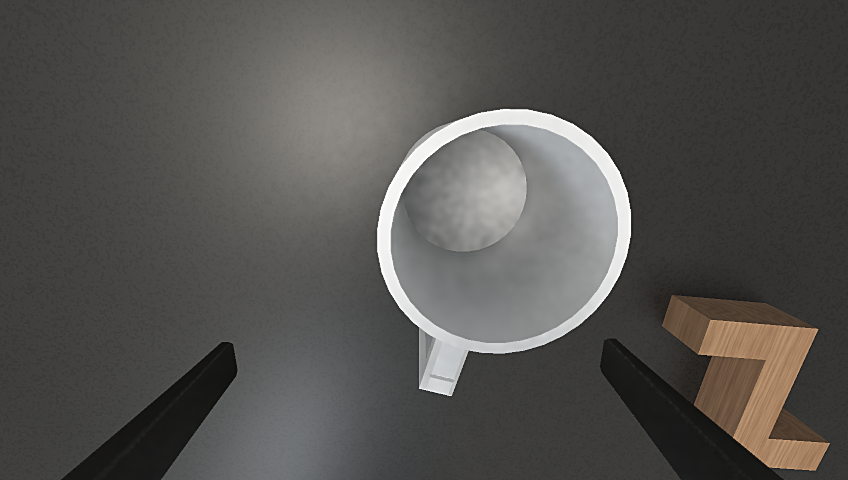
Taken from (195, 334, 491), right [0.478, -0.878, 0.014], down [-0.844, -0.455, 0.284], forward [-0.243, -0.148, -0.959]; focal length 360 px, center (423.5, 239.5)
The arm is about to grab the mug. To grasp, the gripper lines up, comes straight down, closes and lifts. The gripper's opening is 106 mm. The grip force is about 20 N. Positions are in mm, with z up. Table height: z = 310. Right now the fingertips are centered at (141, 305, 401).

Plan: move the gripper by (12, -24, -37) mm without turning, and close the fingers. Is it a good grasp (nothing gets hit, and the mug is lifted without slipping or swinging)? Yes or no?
Yes
